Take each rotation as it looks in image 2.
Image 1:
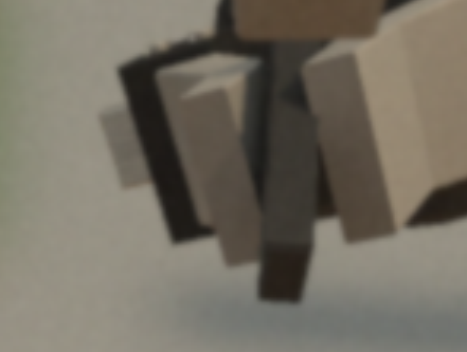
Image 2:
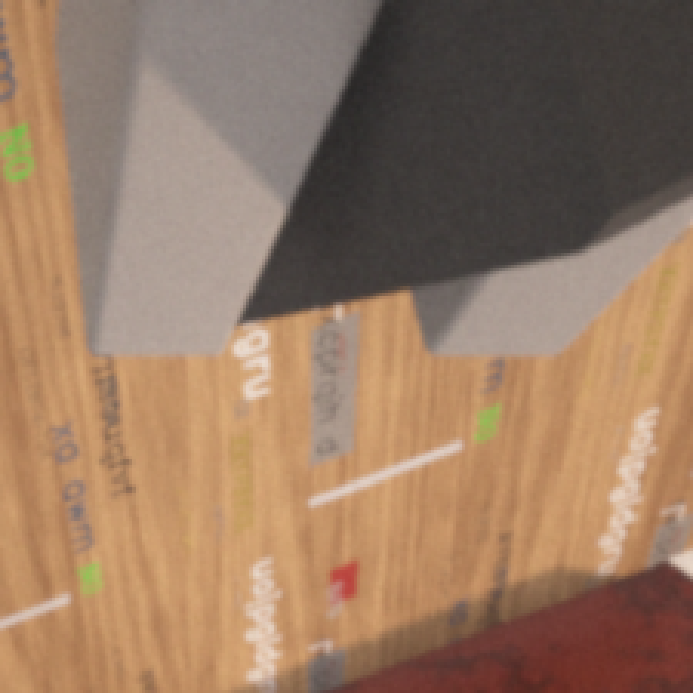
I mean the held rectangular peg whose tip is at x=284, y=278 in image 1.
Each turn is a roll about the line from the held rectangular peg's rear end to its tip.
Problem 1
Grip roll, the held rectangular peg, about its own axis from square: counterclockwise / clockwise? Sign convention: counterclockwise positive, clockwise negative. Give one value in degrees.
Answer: 27.1
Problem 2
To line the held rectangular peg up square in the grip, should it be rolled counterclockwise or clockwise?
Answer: Clockwise
